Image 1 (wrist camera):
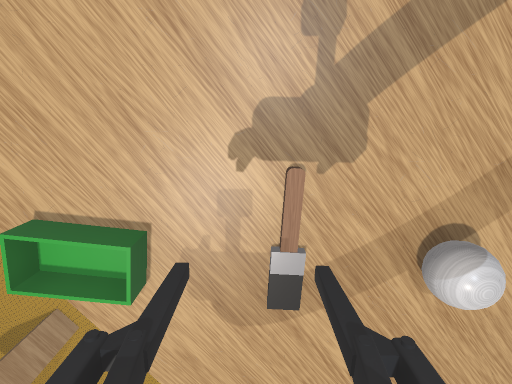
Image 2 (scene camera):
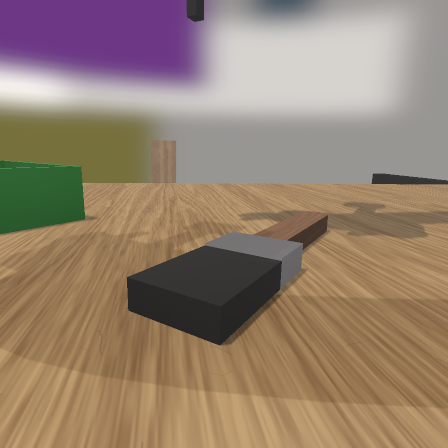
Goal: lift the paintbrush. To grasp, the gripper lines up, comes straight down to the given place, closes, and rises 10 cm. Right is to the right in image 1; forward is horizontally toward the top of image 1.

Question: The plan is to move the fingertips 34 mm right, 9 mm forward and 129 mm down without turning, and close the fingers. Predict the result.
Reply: It's held firmly, and lifts cleanly.
